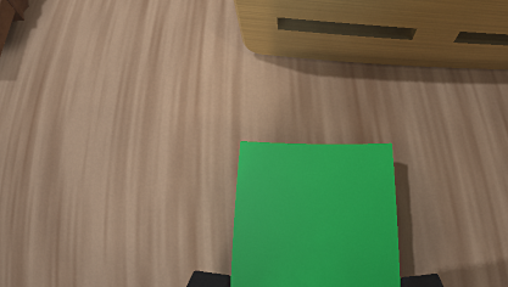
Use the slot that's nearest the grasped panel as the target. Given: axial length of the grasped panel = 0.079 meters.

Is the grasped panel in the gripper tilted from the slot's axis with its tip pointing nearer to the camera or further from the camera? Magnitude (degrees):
0°
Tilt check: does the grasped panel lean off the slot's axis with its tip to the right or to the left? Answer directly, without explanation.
left
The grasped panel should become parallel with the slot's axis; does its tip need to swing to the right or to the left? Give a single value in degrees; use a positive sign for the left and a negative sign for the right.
-3
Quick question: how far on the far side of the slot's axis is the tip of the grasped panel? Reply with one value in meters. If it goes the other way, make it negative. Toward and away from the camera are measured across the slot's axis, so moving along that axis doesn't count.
0.0088
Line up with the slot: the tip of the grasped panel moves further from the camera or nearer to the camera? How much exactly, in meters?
0.0088 m nearer
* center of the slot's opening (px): (346, 29)
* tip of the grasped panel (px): (316, 146)
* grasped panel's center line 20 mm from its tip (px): (315, 222)
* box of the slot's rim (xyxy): [276, 17, 417, 40]
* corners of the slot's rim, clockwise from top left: (276, 17), (417, 28), (412, 40), (277, 29)
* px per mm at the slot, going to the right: 3.6
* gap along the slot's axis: 0.0313 m
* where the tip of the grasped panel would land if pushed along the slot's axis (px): (323, 44)
